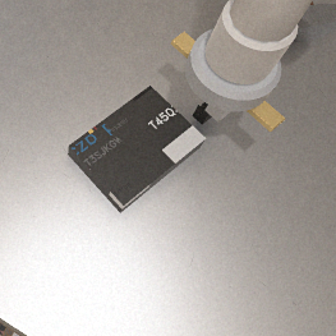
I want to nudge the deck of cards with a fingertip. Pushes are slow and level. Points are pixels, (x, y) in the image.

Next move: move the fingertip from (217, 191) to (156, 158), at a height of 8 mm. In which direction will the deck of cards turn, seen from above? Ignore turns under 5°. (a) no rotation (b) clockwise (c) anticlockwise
a
